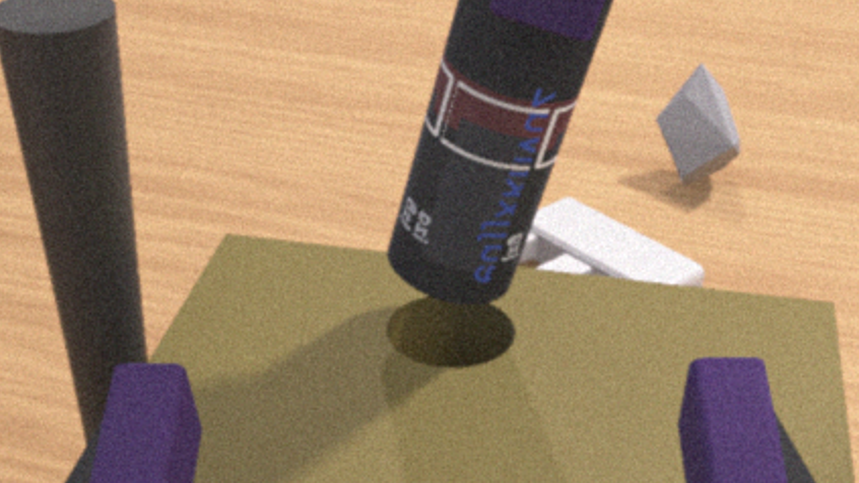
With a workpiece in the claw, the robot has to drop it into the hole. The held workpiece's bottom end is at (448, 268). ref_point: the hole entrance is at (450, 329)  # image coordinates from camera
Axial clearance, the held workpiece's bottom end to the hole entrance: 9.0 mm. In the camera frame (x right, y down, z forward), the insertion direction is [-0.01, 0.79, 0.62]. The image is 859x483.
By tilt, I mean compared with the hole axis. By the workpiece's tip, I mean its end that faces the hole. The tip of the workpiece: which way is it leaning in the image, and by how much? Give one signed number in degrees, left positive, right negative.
13°
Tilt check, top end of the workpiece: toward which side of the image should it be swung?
Left
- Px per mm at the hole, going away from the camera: 3.9
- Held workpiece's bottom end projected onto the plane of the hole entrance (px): (446, 320)
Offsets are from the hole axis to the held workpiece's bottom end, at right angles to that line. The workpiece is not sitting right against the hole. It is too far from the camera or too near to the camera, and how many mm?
Too far from the camera, by 2.4 mm.
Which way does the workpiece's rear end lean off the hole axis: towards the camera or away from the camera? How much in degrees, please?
1° towards
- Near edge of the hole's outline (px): (449, 368)
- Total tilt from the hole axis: 13°
